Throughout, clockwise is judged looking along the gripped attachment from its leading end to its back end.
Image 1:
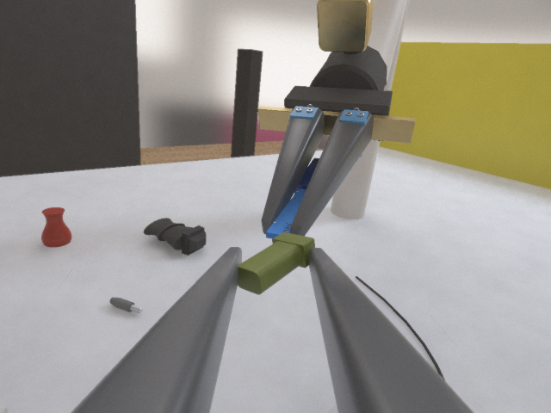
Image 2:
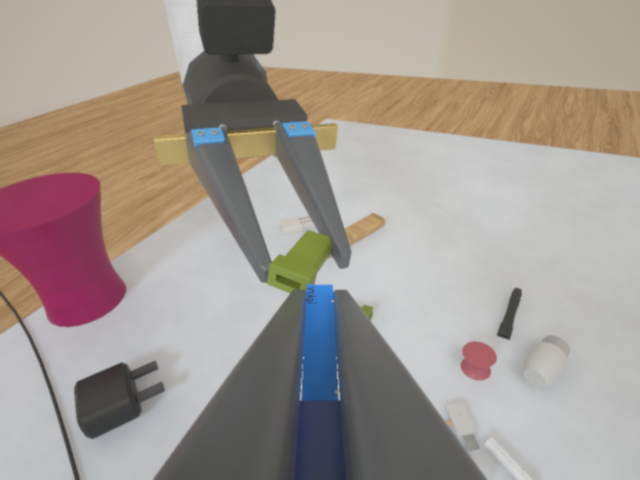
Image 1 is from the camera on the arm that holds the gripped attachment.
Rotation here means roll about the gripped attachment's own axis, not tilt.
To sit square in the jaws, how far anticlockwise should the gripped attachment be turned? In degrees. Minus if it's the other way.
10
